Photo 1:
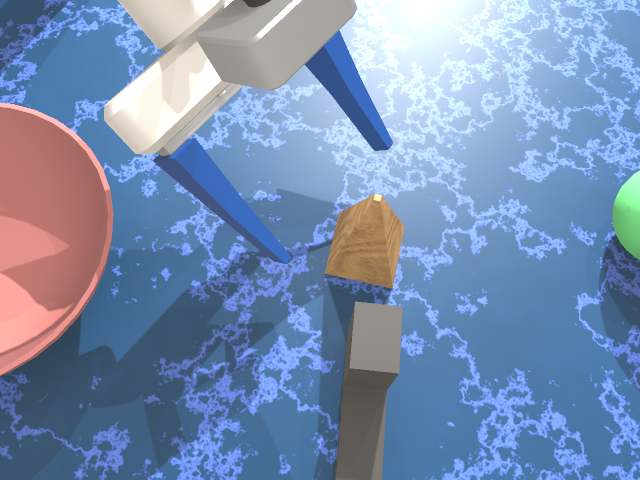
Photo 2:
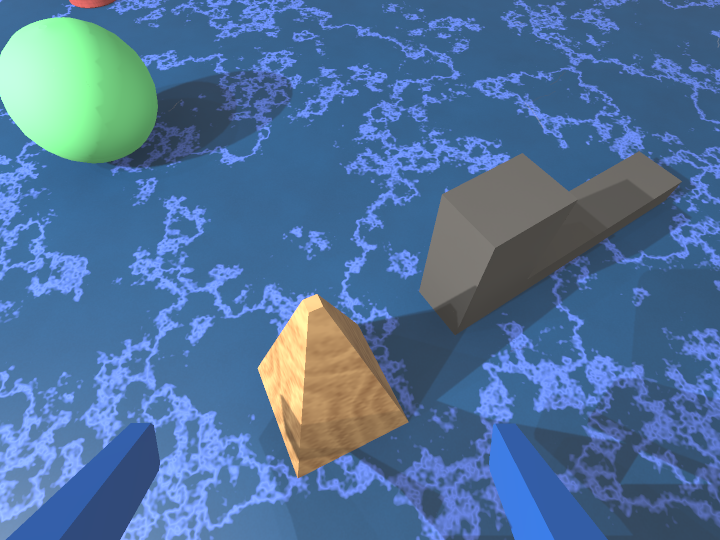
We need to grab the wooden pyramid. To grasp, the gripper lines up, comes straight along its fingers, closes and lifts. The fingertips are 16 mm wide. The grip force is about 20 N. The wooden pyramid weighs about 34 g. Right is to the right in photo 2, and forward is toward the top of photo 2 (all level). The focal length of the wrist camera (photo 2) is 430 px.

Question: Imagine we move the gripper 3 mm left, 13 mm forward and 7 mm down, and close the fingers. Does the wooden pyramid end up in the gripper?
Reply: No.
